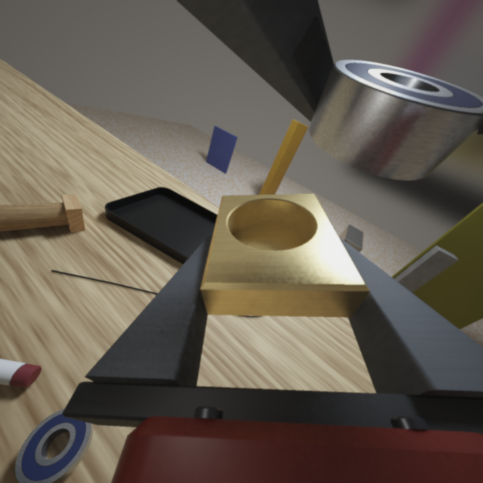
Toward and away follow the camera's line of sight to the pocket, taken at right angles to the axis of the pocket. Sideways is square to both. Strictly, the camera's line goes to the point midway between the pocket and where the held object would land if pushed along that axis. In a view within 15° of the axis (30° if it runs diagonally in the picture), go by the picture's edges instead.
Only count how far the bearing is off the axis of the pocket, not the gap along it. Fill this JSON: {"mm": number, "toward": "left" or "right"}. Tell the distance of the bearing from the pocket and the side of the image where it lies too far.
{"mm": 26.2, "toward": "right"}
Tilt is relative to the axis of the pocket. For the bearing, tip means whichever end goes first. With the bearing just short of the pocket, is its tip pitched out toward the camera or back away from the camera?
Back away from the camera
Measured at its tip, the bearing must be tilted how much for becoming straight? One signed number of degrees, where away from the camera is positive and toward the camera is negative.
-9°
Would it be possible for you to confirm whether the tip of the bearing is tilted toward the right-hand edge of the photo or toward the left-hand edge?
It is tilted toward the left-hand edge.
